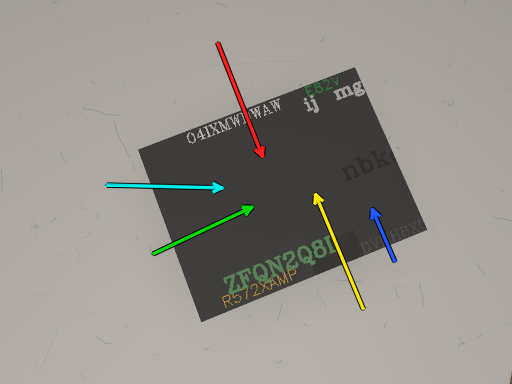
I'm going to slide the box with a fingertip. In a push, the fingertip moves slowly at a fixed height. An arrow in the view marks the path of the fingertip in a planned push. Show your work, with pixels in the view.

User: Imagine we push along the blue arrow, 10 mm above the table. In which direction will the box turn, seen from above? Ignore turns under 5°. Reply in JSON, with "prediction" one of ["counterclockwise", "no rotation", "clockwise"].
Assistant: Center of mass: (277, 195)
Path: (394, 261) to (372, 209)
Looking along the push, its line passes 49 mm right of the center of mass.
Pushing on the right turns it counterclockwise.
Answer: {"prediction": "counterclockwise"}
